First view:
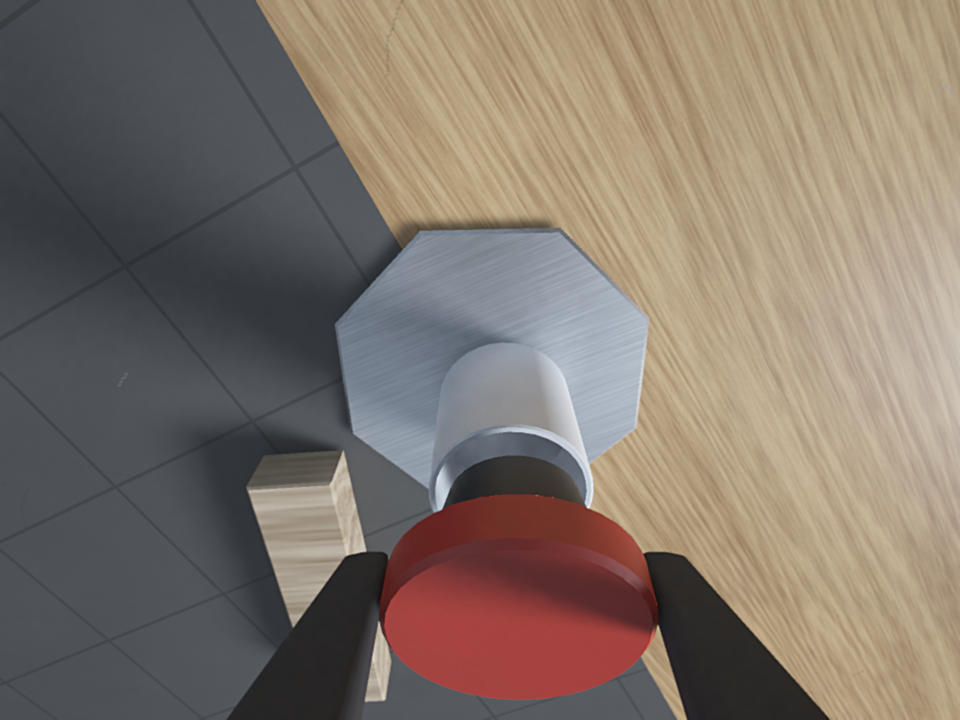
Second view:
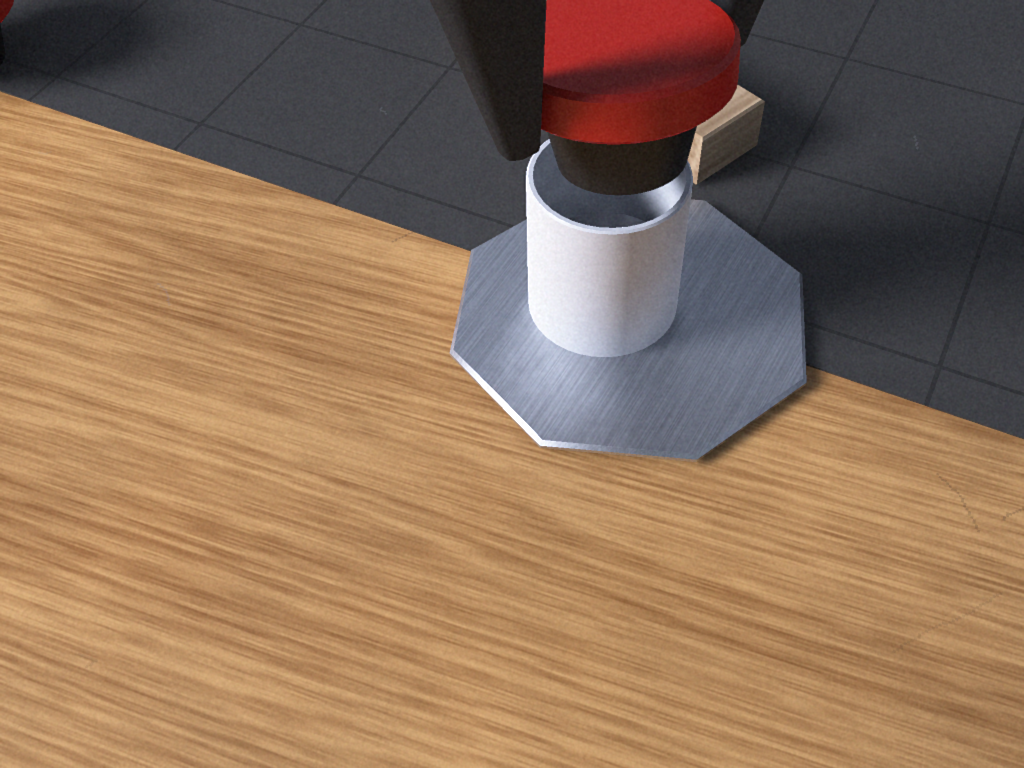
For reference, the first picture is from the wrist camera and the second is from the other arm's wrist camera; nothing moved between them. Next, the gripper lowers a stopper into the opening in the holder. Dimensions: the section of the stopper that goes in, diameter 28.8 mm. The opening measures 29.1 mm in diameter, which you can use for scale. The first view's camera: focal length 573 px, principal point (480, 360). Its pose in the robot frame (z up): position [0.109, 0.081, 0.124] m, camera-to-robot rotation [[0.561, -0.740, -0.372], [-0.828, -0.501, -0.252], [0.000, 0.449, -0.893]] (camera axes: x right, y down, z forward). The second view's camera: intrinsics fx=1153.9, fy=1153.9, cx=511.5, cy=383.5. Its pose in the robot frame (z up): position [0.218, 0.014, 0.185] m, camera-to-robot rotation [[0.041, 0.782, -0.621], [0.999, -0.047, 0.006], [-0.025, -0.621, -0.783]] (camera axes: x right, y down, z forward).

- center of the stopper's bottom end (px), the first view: (513, 504)
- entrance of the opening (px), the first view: (510, 494)
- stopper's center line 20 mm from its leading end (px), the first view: (516, 606)
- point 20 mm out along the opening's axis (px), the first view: (516, 577)
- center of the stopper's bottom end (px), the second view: (622, 157)
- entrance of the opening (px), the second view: (609, 174)
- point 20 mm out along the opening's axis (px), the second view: (614, 87)
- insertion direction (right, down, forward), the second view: [0.02, 0.62, 0.78]
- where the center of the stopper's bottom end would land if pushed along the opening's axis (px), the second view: (620, 184)
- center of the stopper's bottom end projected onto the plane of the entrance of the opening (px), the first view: (512, 480)

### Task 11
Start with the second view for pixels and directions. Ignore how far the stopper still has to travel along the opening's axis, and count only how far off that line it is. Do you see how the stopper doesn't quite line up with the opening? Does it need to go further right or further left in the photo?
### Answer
It needs to go further left.

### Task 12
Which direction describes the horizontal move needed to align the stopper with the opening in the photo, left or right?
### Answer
Left

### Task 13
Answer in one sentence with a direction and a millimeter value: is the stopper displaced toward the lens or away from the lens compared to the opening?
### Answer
It is displaced 2.6 mm toward the lens.

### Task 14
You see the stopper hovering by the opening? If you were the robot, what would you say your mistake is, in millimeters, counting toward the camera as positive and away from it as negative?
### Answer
+2.6 mm

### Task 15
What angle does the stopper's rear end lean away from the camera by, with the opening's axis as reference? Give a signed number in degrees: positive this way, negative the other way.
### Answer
7

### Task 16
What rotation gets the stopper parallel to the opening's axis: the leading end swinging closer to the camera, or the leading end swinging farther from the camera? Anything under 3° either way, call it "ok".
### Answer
farther

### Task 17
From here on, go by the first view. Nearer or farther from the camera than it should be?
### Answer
nearer

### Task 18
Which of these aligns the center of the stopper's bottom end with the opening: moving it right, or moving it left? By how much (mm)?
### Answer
left, 0.4 mm
